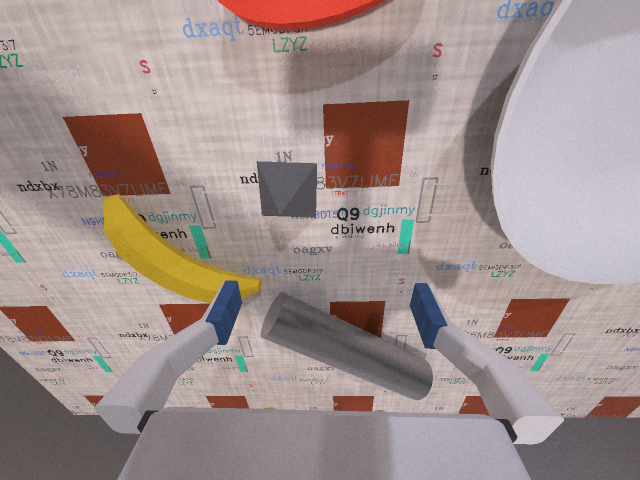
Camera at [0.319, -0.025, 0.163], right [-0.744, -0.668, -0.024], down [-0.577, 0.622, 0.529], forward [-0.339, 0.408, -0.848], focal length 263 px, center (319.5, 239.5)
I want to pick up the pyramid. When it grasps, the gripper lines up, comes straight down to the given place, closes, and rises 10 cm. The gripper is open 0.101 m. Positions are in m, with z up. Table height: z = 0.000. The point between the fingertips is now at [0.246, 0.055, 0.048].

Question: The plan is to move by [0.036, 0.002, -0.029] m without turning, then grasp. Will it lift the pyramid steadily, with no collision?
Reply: No

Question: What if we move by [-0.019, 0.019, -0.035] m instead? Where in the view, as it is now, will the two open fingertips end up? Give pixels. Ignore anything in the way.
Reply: [260, 286] and [394, 288]

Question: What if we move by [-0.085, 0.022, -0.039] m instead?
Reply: [322, 324] and [440, 326]

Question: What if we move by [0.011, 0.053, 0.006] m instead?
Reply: [178, 334] and [336, 336]

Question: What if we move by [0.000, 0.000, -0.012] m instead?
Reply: [245, 278] and [406, 280]

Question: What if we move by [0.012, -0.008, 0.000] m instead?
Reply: [230, 273] and [410, 276]

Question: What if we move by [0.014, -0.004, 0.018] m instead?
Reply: [211, 297] and [410, 300]

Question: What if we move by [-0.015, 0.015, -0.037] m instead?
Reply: [260, 278] and [394, 279]
